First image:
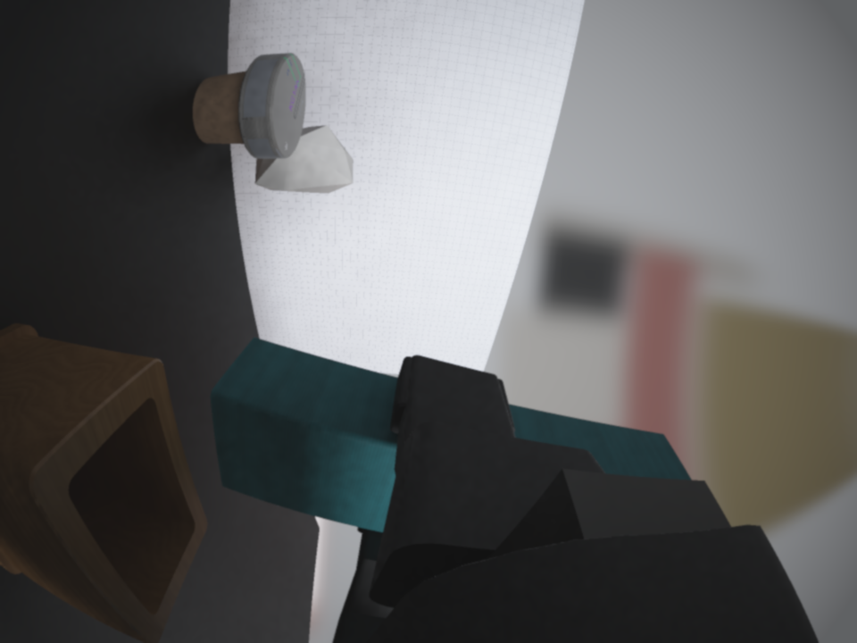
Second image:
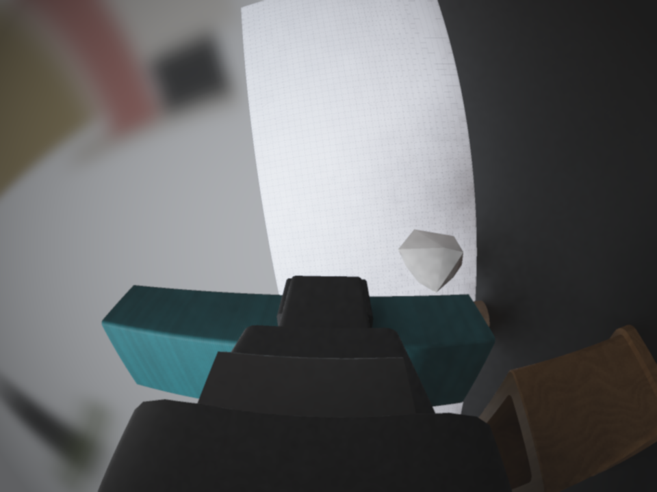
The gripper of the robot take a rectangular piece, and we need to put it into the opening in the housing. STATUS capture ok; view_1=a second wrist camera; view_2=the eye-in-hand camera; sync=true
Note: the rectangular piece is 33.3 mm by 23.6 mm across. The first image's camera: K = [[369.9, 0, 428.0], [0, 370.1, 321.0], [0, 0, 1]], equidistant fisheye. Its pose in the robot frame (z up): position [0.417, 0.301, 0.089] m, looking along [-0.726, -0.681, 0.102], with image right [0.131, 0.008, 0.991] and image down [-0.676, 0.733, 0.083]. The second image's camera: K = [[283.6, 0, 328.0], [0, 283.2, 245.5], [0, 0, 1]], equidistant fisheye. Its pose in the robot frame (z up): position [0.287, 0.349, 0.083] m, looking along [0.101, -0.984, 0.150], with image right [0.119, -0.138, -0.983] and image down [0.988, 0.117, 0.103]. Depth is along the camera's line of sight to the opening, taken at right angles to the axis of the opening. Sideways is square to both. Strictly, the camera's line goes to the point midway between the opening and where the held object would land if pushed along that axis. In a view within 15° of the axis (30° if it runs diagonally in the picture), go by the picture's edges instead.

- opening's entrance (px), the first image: [145, 514]
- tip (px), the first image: [236, 414]
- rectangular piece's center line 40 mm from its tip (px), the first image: [391, 459]
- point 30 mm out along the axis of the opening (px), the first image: [308, 552]
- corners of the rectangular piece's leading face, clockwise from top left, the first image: [255, 335], [254, 428], [222, 488], [209, 392]
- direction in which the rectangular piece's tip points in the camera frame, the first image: [-0.96, -0.26, -0.11]
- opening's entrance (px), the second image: [500, 452]
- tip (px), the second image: [466, 350]
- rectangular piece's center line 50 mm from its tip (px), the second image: [320, 356]
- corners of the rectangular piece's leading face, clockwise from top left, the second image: [467, 292], [496, 339], [461, 404], [444, 357]
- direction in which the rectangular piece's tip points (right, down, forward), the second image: [1.00, 0.01, -0.01]
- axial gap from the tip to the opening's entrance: 3.7 mm
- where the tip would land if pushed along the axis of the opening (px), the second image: [475, 348]
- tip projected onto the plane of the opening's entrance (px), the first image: [223, 412]

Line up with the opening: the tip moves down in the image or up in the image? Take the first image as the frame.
down

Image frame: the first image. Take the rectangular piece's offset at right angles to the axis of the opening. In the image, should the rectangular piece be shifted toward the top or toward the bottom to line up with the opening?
Toward the bottom

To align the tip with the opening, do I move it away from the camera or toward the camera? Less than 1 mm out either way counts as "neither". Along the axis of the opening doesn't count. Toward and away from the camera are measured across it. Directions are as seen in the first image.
toward

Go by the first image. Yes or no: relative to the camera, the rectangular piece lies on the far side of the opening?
Yes

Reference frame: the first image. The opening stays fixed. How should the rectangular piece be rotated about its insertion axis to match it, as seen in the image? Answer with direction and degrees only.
clockwise 8 degrees

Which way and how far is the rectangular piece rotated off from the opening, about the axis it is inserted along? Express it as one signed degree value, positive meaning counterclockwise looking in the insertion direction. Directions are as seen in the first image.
+8°

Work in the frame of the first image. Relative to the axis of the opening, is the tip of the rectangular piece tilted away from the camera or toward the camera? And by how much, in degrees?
toward, 5°

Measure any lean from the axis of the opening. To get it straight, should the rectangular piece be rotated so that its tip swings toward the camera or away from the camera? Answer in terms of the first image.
Away from the camera

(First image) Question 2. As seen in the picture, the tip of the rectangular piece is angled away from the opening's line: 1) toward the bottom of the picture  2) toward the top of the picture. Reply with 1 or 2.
2

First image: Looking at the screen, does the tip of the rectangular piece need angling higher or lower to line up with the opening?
Lower

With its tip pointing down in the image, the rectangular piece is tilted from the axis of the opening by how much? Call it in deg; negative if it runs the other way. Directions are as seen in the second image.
1

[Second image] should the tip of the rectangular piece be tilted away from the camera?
no

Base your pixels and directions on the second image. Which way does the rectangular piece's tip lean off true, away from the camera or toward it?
Away
